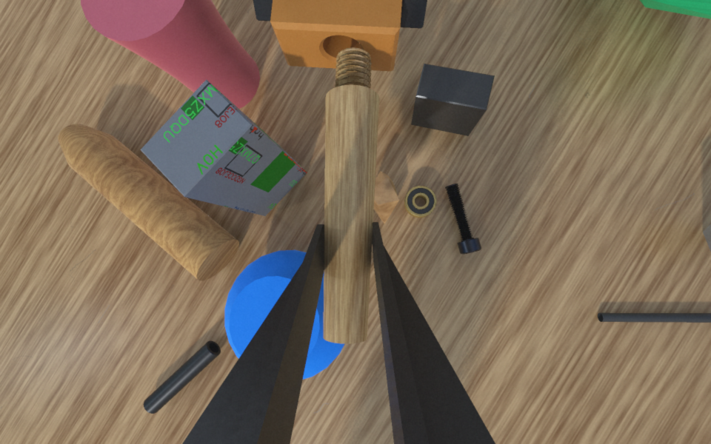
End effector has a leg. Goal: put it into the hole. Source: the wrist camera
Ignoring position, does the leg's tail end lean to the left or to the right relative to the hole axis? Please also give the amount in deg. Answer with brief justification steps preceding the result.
Tip at x=353, y=58
50 mm back along its center line: x=350, y=167
If it were straight, that would be at x=344, y=167
The difference has a component of 5.7 px to the right
At about 2.33 px/mm, that's 5.7 / 2.33 = 2.4 mm
Its tail end leans asin(2.4 / 50) = 3° that way, so its tip points to the left
=> Right, 3°
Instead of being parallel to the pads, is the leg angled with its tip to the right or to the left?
Right
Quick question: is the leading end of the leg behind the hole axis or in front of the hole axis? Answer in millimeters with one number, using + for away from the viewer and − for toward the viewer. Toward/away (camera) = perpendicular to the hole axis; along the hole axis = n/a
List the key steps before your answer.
Tip at x=353, y=58, hole at x=341, y=50
Gap along the axis ≈ 5.4 mm
Pushed straight in, it lands at x=354, y=46
Its miss has a component of 5.5 px toward the viewer
Scale that way ≈ 1.41 px/mm
Offset = 5.5 / 1.41 = 3.9 mm
=> -3.9
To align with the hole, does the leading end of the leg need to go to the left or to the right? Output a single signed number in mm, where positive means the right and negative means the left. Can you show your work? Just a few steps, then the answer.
Tip at x=353, y=58, hole at x=341, y=50
Gap along the axis ≈ 5.4 mm
Pushed straight in, it lands at x=354, y=46
Its miss has a component of 12.8 px to the right
Scale that way ≈ 2.22 px/mm
Offset = 12.8 / 2.22 = 5.8 mm
=> -5.8
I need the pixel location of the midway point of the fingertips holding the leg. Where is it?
x=348, y=235
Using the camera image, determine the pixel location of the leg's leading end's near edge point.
x=355, y=47
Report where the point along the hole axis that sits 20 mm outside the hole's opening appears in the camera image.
x=338, y=92
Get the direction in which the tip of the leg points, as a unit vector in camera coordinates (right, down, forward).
[0.03, -0.99, 0.10]
